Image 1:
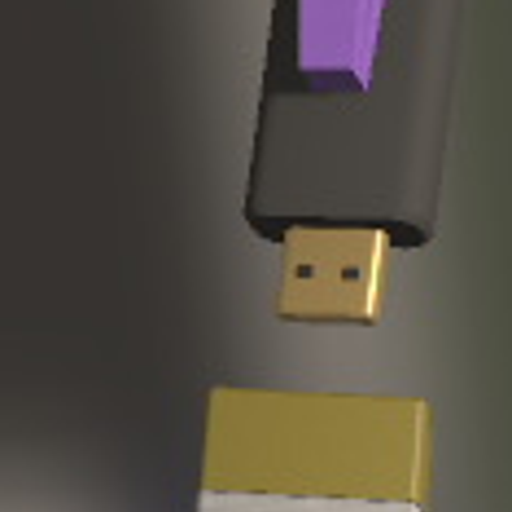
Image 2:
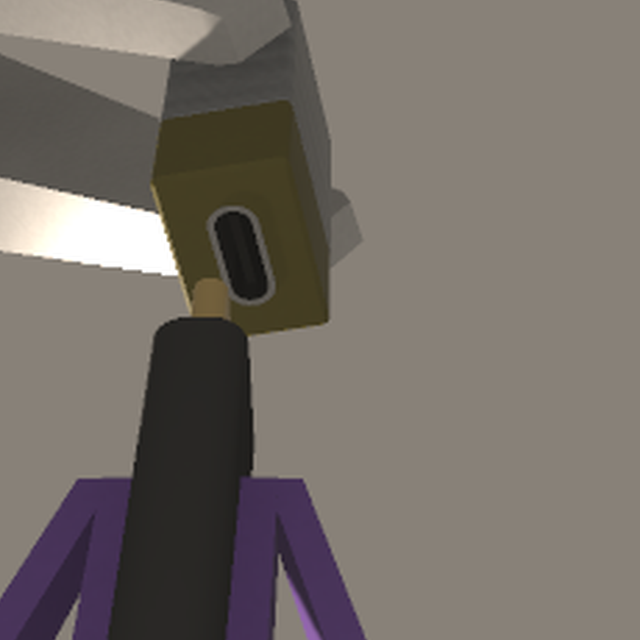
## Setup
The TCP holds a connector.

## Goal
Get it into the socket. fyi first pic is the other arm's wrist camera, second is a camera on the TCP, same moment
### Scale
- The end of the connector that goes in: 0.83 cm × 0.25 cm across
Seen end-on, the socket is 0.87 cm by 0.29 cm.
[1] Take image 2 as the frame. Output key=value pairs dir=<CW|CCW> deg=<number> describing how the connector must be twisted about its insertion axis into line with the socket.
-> dir=CCW deg=10

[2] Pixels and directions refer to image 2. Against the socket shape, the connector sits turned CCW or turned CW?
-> CW

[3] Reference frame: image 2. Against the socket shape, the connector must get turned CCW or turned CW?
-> CCW

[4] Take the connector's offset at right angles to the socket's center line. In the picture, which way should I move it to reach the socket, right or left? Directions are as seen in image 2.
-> right

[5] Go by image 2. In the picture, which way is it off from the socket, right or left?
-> left

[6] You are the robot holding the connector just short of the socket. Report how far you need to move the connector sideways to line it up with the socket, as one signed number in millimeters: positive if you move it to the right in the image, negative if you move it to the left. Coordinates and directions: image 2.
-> +1.7 mm

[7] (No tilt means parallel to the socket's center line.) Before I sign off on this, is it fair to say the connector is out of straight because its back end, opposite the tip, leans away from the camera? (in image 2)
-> Yes

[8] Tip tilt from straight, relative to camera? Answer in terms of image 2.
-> 3° toward the camera.
